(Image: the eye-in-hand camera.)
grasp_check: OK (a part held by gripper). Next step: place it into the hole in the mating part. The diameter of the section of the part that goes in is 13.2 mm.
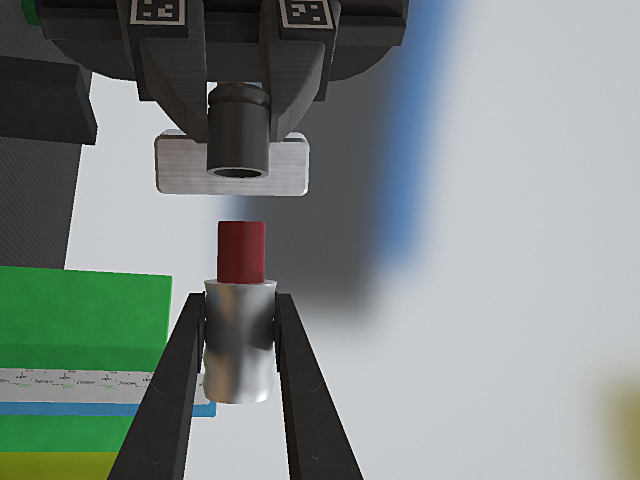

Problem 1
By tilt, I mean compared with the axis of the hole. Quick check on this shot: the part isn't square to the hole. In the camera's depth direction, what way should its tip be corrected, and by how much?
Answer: Away from the camera, 5.4°

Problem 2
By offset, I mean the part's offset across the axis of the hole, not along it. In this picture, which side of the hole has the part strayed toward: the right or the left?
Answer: It has strayed toward the right.

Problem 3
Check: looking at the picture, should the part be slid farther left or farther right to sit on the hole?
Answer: Farther left
